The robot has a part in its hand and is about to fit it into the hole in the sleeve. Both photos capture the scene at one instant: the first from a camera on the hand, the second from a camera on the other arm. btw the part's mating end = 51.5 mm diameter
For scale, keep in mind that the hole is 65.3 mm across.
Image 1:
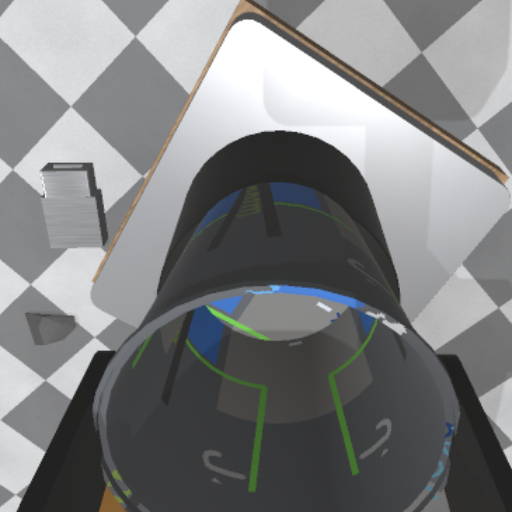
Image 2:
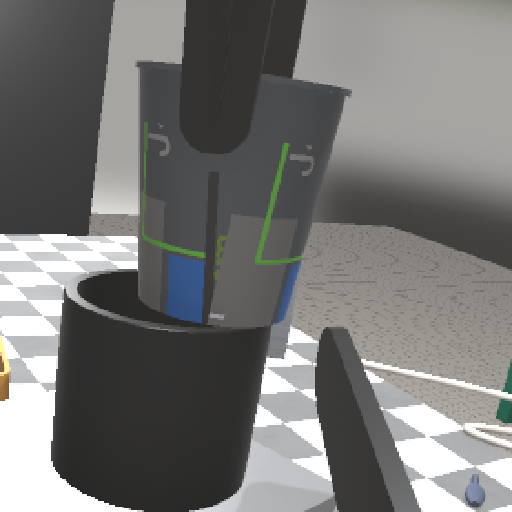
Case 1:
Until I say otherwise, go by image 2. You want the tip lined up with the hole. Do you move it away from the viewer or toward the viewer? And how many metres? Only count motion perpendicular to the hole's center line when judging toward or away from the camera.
away, 0.0027 m
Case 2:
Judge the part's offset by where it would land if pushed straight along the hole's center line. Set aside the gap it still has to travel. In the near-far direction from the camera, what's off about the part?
It's too near the camera.
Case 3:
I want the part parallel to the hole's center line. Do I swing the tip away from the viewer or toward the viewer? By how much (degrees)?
0 degrees
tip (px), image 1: [277, 267]
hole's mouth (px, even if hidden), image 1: [278, 312]
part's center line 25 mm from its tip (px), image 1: [276, 309]
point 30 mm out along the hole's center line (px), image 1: [278, 368]
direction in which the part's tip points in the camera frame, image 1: [0.01, -0.53, 0.85]
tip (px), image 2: [212, 303]
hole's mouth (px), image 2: [169, 296]
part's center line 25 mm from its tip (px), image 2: [222, 232]
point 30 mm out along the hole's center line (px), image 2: [180, 212]
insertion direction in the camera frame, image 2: [-0.12, 0.95, 0.29]
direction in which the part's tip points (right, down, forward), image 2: [-0.12, 0.95, 0.29]
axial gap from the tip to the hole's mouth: 0.0006 m
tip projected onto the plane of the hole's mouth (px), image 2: [212, 304]
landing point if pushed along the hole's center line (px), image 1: [277, 266]
